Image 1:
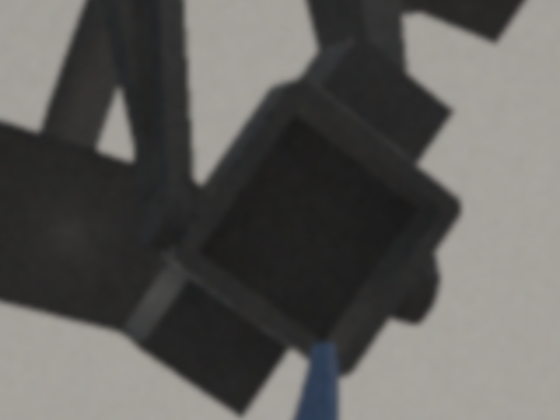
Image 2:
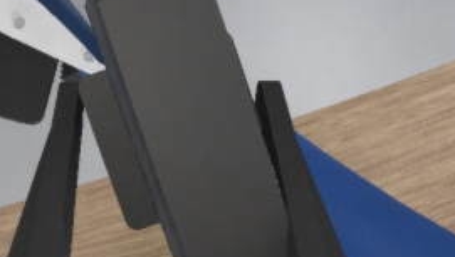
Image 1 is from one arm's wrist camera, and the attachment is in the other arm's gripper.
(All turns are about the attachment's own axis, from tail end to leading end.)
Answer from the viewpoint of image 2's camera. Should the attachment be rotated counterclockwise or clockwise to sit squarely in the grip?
Clockwise

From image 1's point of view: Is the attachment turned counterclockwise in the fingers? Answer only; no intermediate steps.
No

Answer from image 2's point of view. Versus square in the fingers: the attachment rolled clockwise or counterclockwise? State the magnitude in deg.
19 degrees counterclockwise

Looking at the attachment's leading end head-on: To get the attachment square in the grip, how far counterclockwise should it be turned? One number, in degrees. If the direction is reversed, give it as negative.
+19
